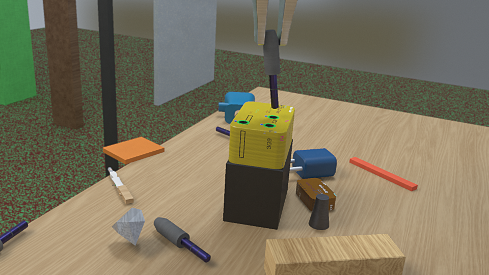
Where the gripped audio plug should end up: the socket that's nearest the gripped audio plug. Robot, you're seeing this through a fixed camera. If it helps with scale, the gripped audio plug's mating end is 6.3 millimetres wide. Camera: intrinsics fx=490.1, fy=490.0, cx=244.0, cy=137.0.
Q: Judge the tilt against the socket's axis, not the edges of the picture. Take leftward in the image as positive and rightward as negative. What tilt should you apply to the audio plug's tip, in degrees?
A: 8°
